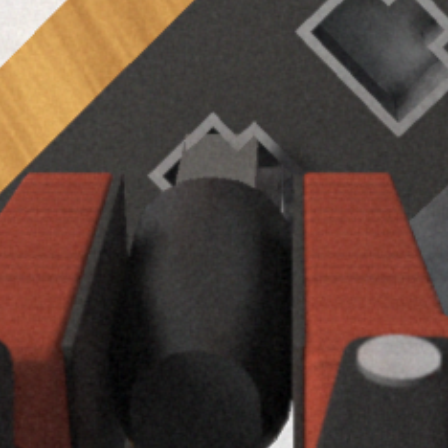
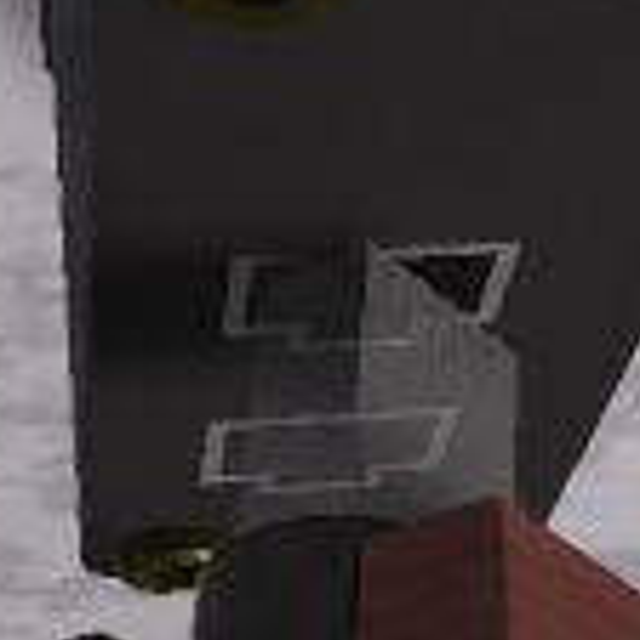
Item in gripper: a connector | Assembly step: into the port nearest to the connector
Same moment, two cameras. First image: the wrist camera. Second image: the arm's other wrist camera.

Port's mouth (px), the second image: (368, 289)

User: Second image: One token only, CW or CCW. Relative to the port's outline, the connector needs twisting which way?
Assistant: CCW

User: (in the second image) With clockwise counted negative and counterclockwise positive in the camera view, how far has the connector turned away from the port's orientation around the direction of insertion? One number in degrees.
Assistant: -45°
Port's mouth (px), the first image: (231, 195)

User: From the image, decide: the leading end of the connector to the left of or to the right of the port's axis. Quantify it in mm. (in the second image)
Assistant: Right, 1 mm

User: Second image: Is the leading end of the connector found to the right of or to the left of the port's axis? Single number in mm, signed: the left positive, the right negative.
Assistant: -1

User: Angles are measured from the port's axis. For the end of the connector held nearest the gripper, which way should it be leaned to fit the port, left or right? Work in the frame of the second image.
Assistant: right

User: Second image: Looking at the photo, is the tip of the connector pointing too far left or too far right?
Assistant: It's pointing too far right.

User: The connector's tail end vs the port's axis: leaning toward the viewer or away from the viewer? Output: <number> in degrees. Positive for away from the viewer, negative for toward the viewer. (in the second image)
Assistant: -9
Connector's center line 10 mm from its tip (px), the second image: (380, 497)
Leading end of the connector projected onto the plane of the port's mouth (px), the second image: (388, 289)
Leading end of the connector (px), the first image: (223, 191)
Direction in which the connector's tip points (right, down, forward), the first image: [0.00, -0.40, 0.92]

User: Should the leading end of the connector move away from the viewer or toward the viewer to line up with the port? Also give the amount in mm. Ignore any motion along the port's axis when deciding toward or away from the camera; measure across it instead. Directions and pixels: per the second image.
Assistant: 0 mm
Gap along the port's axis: 2 mm
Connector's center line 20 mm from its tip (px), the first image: (210, 294)
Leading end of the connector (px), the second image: (392, 316)
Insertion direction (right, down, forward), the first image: [0.05, -0.19, 0.98]
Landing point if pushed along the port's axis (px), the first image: (224, 187)
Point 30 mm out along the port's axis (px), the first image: (193, 280)
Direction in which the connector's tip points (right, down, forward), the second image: [0.02, -0.80, 0.61]
